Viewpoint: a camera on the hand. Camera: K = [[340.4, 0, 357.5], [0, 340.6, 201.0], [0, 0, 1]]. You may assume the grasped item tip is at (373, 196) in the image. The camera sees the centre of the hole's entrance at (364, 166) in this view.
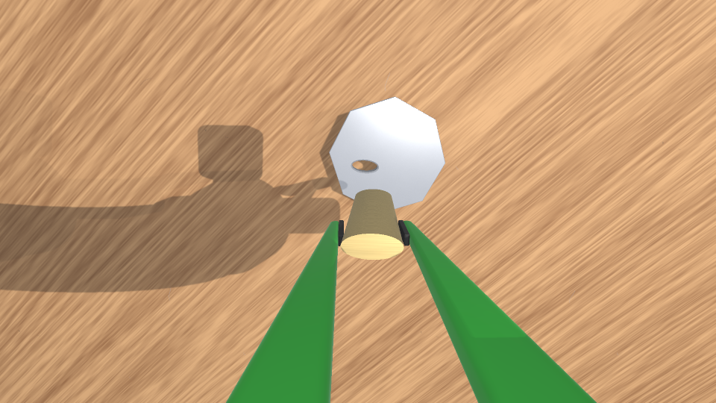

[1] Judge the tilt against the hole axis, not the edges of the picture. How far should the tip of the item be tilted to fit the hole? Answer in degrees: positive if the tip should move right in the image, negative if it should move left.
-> -5°

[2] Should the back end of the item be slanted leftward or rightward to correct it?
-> It should be slanted rightward.

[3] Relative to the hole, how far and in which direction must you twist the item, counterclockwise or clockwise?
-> Twist it 5° clockwise.

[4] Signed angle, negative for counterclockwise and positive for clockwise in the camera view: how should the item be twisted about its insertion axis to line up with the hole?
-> 5°

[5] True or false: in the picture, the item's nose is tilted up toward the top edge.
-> False

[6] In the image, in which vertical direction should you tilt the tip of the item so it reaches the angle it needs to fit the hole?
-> Up
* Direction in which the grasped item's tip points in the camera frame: [0.05, -0.21, 0.98]
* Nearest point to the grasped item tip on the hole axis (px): (373, 196)
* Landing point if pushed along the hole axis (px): (364, 166)
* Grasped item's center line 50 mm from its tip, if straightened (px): (382, 229)
